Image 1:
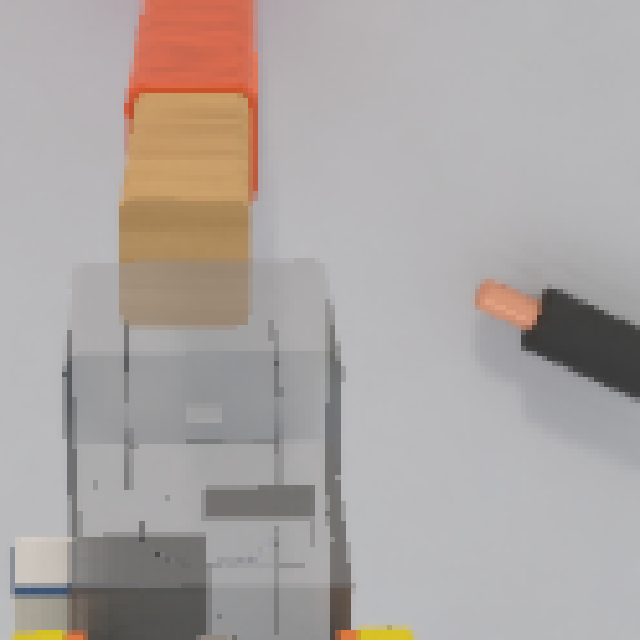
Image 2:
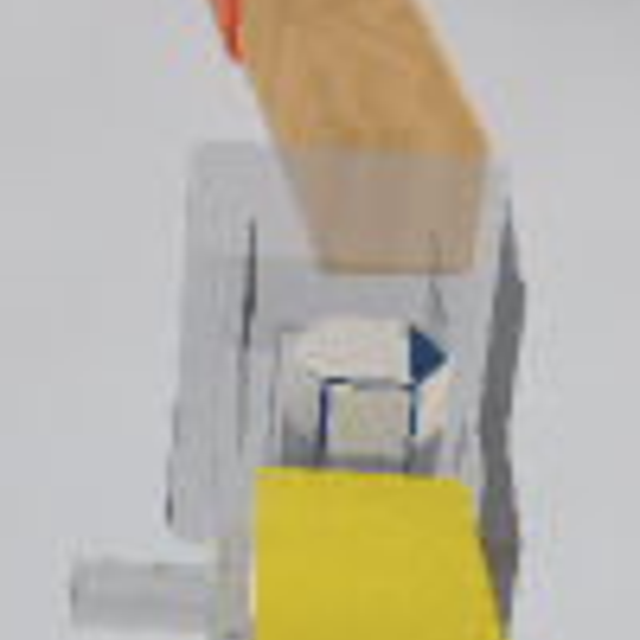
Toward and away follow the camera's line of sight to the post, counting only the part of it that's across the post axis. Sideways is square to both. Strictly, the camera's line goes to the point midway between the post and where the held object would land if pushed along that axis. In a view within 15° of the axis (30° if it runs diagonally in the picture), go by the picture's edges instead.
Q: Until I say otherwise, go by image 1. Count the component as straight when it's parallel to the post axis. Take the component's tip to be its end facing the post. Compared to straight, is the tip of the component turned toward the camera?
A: Yes
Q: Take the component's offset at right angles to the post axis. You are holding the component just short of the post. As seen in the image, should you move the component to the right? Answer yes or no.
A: No
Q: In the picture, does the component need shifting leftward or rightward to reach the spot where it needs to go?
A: It needs shifting leftward.
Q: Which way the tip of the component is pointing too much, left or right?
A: It points too much to the left.
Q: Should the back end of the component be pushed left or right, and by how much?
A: Left, 2°
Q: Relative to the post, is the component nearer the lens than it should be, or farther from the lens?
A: Farther
